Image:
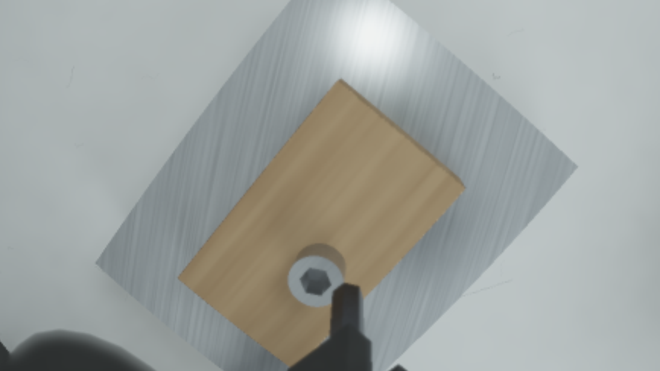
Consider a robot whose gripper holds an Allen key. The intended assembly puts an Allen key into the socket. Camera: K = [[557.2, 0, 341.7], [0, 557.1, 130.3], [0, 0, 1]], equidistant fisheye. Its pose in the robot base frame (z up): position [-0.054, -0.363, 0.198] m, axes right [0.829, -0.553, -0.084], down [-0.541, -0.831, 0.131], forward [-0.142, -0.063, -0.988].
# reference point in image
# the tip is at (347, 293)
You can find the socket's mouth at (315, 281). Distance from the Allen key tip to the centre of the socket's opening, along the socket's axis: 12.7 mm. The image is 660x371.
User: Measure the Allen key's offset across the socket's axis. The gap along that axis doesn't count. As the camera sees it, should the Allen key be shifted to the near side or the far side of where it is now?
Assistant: the far side
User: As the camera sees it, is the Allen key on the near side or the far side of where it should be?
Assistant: the near side
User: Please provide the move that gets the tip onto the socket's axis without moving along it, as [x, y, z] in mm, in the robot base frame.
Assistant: [-9.5, 3.2, 0.0]
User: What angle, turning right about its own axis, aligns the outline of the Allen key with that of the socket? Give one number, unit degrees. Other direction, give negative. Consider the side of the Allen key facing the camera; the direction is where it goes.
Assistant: -6
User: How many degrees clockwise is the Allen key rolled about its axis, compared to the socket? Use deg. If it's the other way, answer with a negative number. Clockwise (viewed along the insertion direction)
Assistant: 6
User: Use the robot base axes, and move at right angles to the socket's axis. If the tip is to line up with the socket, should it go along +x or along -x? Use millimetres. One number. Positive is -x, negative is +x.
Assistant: 9
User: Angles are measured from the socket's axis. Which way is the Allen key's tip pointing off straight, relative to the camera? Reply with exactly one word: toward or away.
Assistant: toward
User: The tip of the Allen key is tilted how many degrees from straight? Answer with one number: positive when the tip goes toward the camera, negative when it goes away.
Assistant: +11°
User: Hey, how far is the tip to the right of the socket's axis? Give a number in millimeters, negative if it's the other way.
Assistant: 9
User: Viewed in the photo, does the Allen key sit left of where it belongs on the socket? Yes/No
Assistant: No
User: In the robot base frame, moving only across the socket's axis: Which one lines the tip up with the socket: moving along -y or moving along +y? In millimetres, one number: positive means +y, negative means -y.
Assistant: 3
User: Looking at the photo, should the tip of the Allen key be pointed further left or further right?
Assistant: It should be pointed further right.
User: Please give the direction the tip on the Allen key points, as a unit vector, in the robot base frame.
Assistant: [0.07, 0.21, -0.98]
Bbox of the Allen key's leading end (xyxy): [334, 283, 360, 304]
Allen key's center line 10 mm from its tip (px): (347, 319)
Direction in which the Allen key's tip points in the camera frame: [0.02, -0.34, 0.94]
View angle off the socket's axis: 24°
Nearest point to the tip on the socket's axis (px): (308, 301)
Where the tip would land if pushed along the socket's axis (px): (351, 274)
